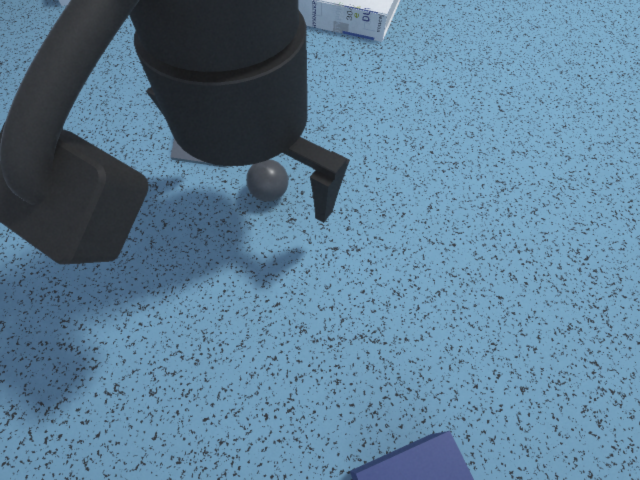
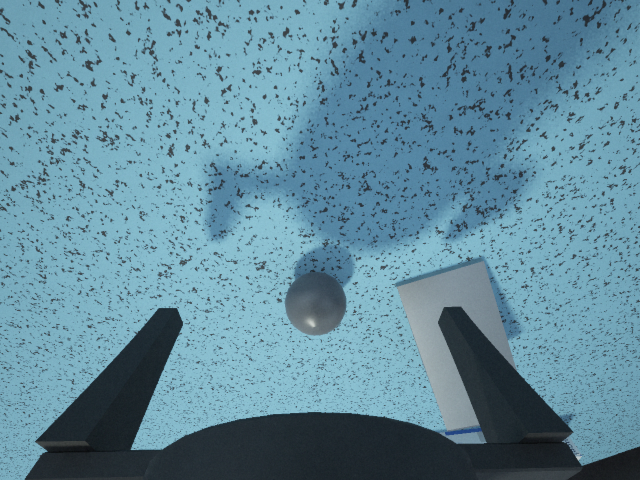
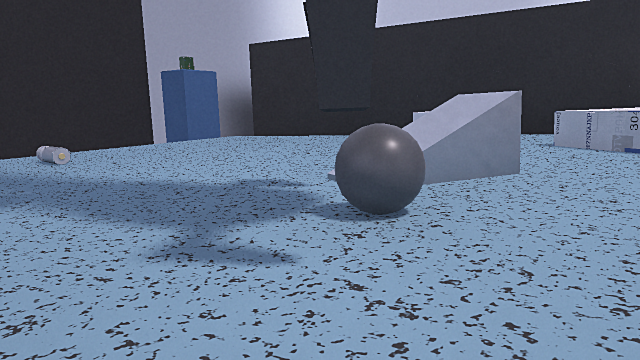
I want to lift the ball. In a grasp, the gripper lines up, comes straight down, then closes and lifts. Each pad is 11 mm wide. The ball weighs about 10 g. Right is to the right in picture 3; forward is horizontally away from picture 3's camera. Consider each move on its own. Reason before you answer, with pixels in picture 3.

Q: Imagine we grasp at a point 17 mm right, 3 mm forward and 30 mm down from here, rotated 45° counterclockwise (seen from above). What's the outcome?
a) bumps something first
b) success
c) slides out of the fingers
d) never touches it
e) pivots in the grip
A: Open fingertips: [284, 180] and [543, 212]
Their height above the table: 7 mm
Way in: clear.
The fingers overlap it by 25 mm from their tips.
Width at the pads: 31 mm
Once gripped, the pads press on it head-on.
Weight: about 10 g
Center of mass: [379, 169], 2 mm horizontally from the middle of where it's gripped
The pads can hold that.
Answer: b

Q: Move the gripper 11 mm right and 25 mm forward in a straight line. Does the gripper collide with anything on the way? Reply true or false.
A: Path of the gripper's tip: [335, 110] to [359, 109]
Height above the table: 37 mm to 37 mm
Nothing is in the way.
Answer: false
